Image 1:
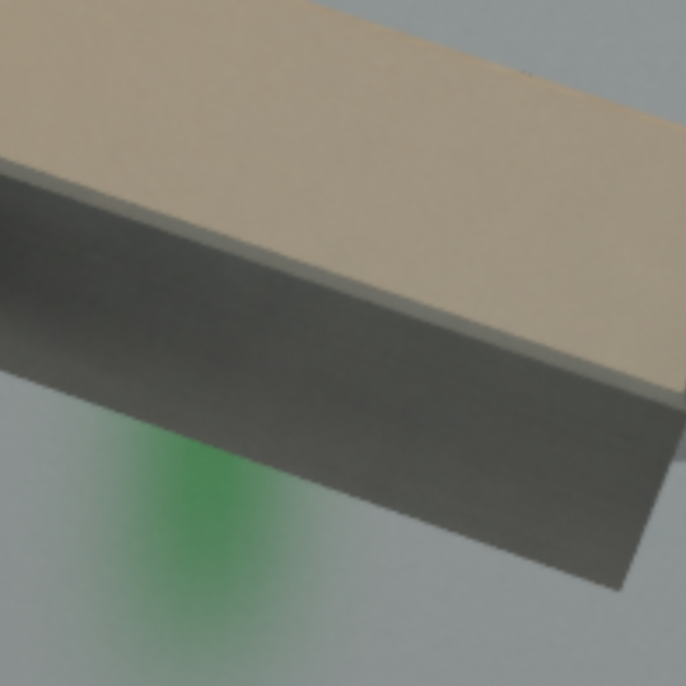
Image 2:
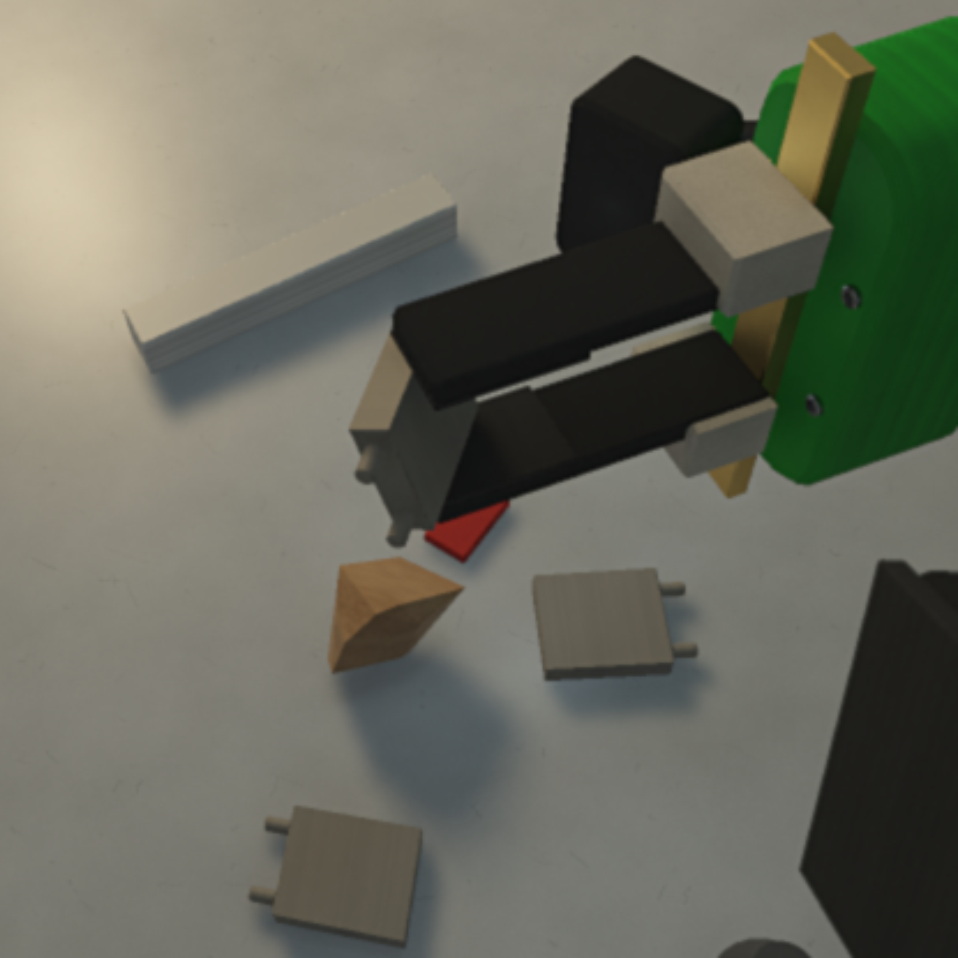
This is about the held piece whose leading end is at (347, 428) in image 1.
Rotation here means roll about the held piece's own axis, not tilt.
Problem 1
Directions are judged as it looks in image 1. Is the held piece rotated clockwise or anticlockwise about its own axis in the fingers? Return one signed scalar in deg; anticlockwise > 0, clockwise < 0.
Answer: -18
